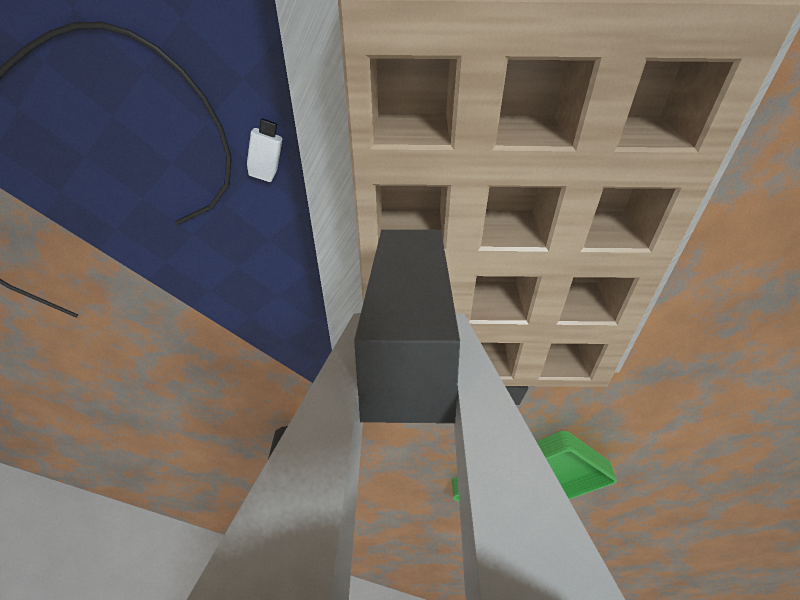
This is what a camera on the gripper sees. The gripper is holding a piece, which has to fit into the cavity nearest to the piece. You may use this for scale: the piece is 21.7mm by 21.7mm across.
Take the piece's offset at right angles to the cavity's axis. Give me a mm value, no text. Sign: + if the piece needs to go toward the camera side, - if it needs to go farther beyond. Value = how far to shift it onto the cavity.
1.6

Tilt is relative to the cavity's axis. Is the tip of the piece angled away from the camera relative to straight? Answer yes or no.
yes

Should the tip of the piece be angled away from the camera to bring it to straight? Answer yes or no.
no

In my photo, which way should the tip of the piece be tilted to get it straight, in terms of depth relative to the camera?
Toward the camera
